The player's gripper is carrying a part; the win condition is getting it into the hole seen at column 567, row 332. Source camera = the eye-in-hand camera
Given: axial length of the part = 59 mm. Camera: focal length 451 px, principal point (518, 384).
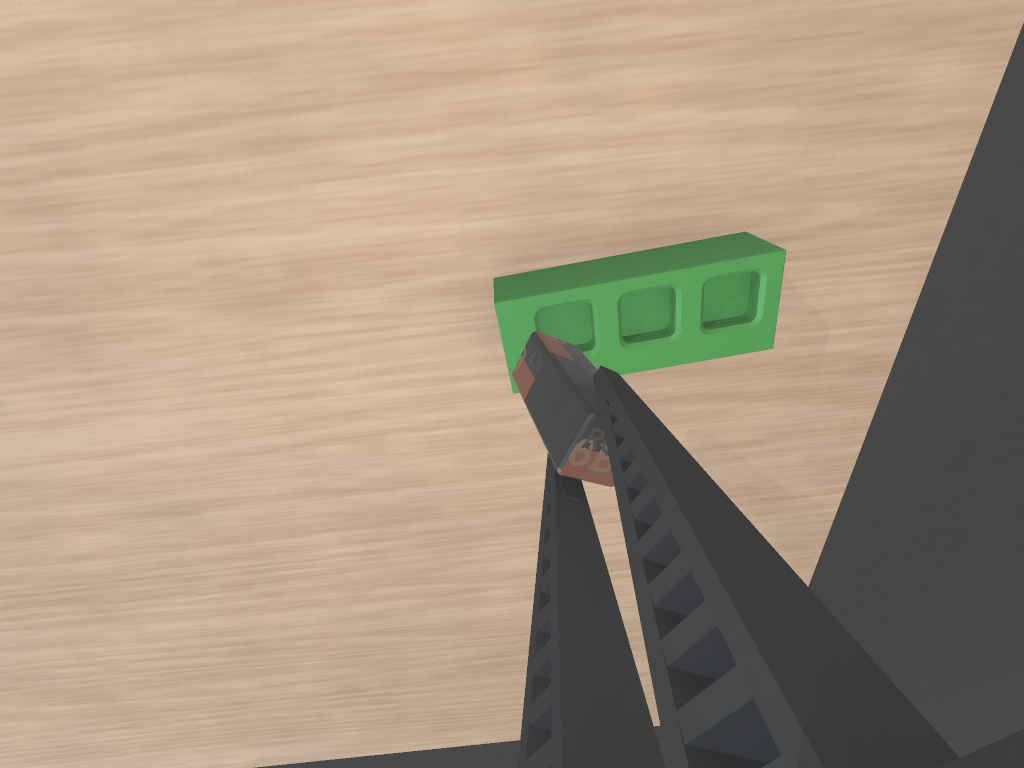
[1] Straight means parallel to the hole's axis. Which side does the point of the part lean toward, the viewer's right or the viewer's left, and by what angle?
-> The viewer's left, 10°

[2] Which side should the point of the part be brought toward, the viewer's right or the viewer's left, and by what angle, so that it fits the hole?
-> The viewer's right, 10°

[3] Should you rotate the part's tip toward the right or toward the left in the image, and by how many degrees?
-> Toward the right, 10°

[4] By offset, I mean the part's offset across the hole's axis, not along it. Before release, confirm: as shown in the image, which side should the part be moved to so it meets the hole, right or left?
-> Right

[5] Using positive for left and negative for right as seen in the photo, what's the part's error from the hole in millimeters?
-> +12 mm

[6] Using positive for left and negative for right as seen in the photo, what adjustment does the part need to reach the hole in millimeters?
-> -12 mm

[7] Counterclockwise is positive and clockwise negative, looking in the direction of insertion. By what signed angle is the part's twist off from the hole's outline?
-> -36°
